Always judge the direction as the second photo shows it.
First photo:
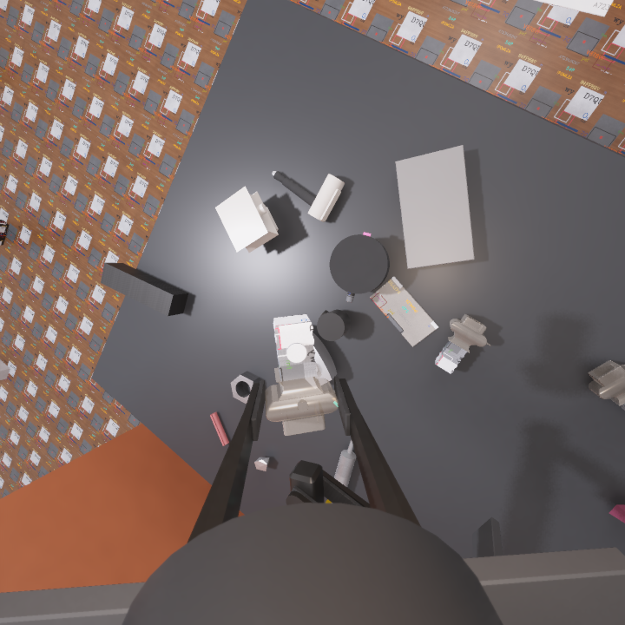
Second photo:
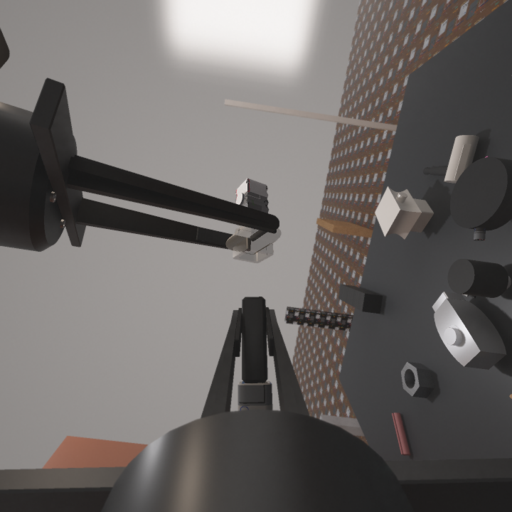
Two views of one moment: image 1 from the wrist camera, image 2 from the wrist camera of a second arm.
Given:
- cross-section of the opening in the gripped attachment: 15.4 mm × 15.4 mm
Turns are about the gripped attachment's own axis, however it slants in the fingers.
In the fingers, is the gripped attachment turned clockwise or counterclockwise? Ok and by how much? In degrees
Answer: clockwise, 6 deg

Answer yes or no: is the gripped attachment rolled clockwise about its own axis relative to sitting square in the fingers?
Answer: yes
